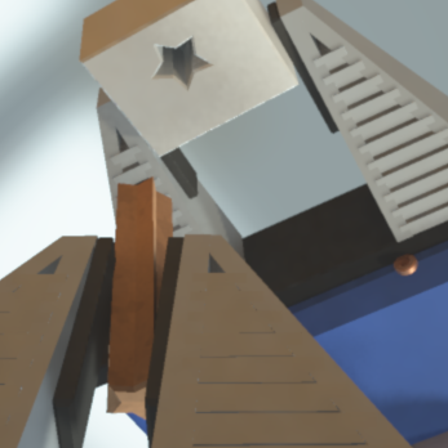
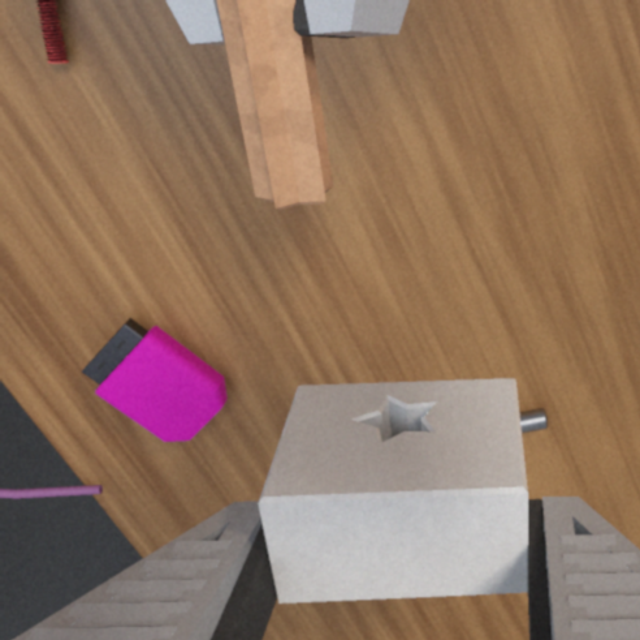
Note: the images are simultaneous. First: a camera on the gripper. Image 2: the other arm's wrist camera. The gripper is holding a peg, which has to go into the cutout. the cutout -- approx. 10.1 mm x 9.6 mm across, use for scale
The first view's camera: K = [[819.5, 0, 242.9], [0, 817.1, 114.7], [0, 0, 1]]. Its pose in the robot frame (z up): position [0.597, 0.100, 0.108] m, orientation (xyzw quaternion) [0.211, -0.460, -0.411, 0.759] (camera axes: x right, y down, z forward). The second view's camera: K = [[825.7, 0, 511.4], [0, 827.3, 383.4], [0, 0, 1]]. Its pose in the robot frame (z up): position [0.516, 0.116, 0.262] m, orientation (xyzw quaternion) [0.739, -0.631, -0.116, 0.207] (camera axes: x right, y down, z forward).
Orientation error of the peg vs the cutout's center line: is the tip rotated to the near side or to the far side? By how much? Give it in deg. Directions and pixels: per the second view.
0°

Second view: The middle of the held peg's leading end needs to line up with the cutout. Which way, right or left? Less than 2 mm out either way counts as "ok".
Right

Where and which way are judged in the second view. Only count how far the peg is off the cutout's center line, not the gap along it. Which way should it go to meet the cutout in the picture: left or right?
Right

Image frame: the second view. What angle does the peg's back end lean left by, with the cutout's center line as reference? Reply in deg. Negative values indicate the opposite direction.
1
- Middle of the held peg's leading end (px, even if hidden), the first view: [141, 195]
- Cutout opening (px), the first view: [179, 63]
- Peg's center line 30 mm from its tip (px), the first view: [139, 359]
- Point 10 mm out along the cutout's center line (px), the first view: [182, 94]
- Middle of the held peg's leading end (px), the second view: [297, 199]
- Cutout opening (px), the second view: [398, 417]
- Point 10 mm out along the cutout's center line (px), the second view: [391, 349]
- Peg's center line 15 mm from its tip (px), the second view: [272, 55]
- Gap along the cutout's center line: 29.6 mm
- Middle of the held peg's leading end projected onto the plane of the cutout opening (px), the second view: [329, 422]
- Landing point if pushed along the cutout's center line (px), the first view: [140, 88]
